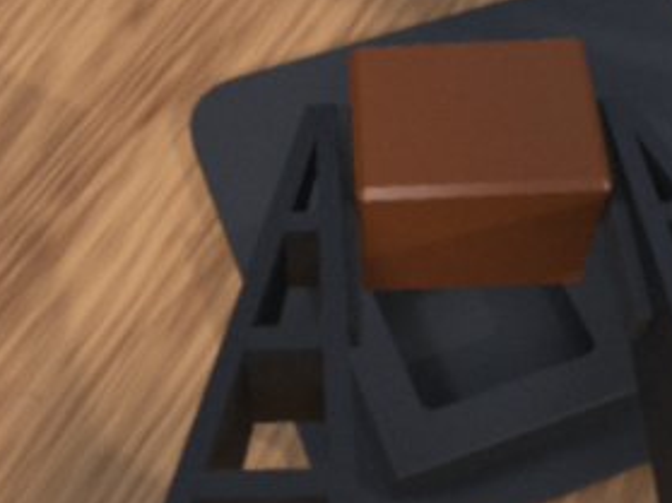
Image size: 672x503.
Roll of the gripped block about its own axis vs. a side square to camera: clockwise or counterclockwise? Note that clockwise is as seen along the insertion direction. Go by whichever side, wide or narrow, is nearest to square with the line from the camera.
Counterclockwise
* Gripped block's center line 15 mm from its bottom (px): (469, 146)
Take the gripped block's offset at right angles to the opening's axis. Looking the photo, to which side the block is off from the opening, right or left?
Left
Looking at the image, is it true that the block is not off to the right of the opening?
Yes
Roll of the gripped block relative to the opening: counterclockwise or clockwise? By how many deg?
19.1 degrees clockwise
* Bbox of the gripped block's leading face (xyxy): [358, 150, 571, 287]
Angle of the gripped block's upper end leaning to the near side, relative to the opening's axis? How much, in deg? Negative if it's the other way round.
-0.6
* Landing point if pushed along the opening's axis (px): (432, 321)
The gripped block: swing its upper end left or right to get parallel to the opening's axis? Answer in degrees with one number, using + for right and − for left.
3.7
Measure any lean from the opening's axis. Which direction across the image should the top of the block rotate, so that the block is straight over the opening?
Right
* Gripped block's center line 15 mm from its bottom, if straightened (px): (477, 150)
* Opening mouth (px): (480, 315)
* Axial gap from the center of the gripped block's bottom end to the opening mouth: 31.7 mm
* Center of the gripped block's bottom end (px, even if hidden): (460, 216)
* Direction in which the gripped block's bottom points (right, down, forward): [0.05, 0.57, 0.82]
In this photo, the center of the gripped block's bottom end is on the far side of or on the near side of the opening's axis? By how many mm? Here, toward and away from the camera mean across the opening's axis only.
3.4 mm to the near side
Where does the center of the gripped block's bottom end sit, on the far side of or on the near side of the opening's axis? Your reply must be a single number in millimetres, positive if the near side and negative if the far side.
3.4
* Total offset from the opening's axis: 7.2 mm
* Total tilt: 3.8 degrees
